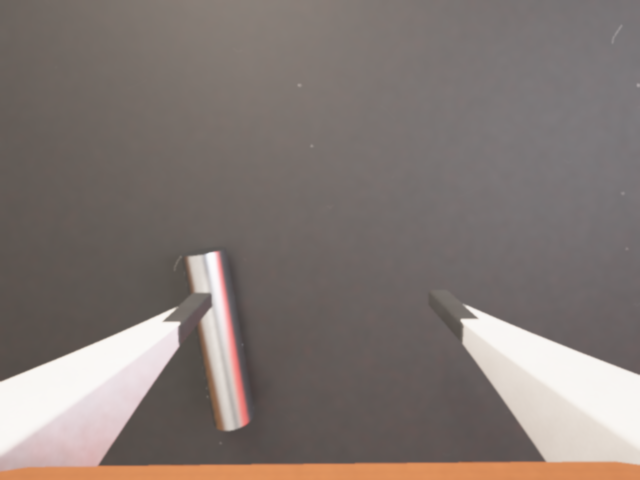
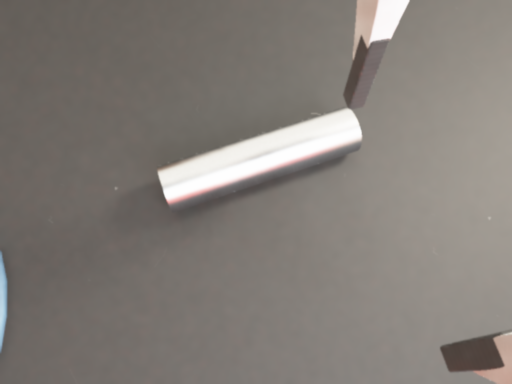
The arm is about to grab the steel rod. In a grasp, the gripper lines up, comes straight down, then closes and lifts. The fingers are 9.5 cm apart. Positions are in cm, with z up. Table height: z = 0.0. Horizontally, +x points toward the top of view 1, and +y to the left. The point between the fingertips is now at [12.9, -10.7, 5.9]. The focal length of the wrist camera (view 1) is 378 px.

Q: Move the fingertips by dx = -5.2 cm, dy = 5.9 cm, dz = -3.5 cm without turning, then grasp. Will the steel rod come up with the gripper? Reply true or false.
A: false

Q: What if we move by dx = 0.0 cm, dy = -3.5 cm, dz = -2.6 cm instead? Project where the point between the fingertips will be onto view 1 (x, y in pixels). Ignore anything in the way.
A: [388, 282]

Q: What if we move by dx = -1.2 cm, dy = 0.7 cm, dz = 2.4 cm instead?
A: [302, 348]

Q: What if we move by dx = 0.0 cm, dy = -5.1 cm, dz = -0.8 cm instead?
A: [431, 293]
